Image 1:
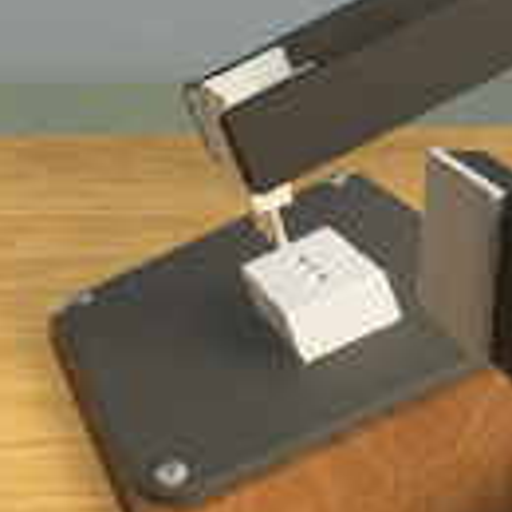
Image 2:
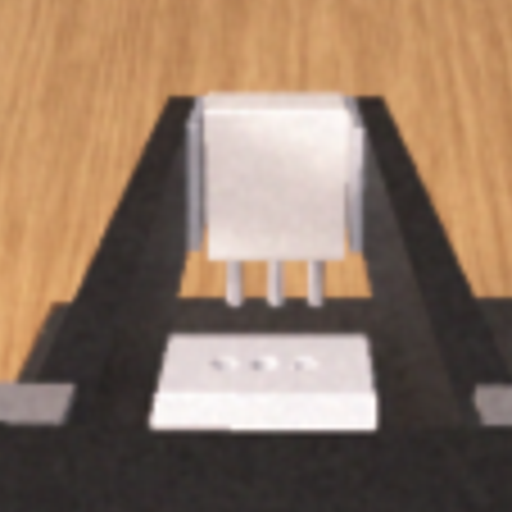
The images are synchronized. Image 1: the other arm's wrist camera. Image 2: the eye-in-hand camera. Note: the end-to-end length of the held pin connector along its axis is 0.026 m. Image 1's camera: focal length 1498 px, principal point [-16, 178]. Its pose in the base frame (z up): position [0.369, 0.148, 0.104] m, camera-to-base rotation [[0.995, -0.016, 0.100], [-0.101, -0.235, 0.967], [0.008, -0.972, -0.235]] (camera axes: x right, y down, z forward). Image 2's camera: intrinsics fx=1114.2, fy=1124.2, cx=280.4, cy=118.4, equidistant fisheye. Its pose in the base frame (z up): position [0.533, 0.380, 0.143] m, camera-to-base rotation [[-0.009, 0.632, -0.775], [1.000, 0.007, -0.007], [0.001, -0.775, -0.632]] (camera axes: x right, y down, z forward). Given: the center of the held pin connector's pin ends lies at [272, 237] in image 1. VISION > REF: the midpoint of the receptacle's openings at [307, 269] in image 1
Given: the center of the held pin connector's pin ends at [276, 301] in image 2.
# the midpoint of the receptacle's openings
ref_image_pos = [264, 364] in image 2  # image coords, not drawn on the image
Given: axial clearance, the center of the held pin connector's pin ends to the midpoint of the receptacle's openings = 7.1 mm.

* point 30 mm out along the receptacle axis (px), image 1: [240, 105]
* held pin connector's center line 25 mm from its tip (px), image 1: [232, 94]
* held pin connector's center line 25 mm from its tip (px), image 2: [275, 113]
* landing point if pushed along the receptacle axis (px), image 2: [275, 352]
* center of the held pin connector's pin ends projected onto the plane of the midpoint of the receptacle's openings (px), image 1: [287, 274]

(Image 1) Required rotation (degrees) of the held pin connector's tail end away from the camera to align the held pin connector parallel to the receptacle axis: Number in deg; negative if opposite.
-1

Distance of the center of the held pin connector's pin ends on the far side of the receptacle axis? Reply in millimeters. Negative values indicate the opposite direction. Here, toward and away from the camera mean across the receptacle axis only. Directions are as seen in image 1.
0.8

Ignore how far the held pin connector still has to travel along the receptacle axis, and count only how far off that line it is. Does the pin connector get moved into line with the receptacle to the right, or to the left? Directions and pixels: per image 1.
right

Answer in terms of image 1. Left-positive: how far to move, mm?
-3.4 mm

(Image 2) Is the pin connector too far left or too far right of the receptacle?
right

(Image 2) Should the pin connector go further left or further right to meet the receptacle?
left
